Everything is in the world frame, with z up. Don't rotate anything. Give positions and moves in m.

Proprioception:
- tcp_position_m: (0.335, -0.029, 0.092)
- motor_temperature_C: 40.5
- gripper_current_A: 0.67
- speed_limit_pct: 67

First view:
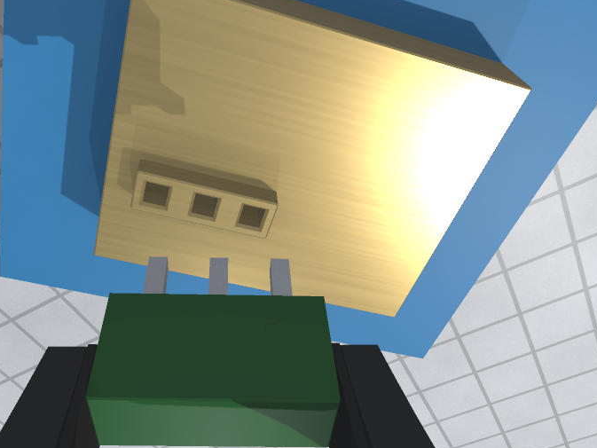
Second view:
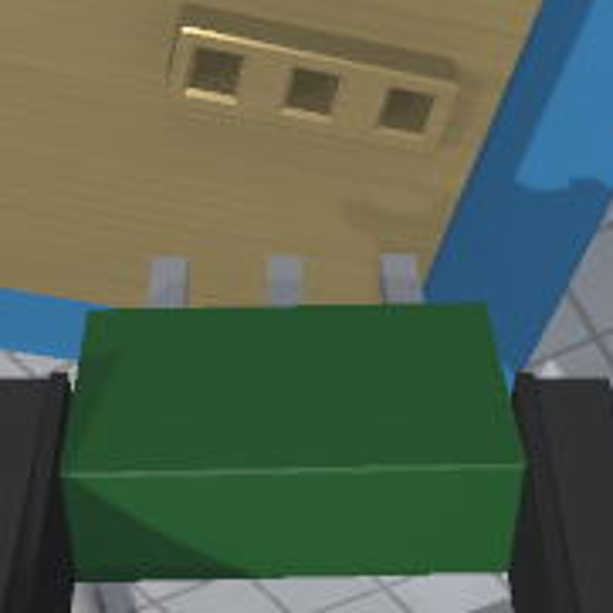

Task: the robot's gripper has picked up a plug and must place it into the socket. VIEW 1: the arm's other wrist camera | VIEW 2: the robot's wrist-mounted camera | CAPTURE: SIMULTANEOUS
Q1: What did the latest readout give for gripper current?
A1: 0.67 A
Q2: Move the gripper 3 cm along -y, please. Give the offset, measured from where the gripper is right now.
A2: (0.000, -0.030, 0.000)
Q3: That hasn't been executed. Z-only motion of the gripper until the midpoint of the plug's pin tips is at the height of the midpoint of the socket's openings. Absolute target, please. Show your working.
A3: Now at (0.335, -0.029, 0.092)
Move by (0.000, 0.000, -0.028)
x: 0.335 + 0.000 = 0.335
y: -0.029 + 0.000 = -0.029
z: 0.092 - 0.028 = 0.064
=> (0.335, -0.029, 0.064)
